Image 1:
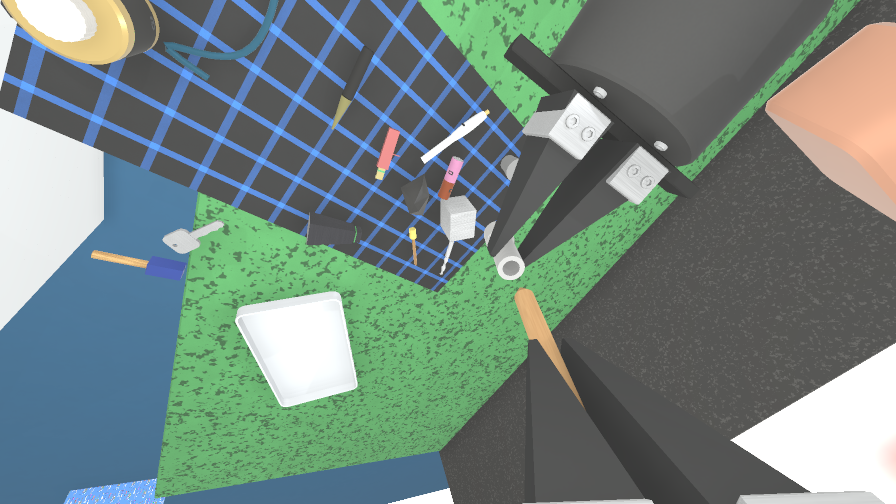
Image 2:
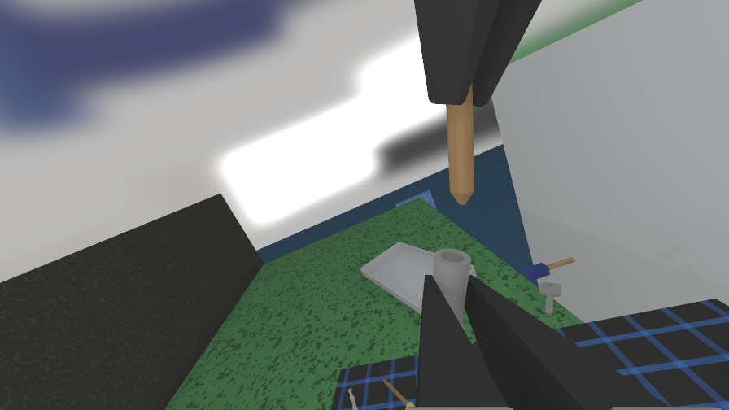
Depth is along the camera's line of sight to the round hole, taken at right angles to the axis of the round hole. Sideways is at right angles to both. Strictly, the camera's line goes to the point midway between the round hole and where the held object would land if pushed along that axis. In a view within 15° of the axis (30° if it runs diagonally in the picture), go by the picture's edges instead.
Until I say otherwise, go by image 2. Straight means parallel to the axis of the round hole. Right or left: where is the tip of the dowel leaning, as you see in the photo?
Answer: right
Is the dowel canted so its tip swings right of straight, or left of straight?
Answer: Right
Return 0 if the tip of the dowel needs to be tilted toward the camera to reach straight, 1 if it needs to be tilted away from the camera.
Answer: 1
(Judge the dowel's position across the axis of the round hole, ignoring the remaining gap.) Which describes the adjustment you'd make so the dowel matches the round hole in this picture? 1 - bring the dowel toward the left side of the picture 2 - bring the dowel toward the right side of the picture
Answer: 1
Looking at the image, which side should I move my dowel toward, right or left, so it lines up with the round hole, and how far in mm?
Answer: Left, 1 mm
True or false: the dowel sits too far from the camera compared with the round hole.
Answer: False
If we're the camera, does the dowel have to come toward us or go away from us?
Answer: away from us
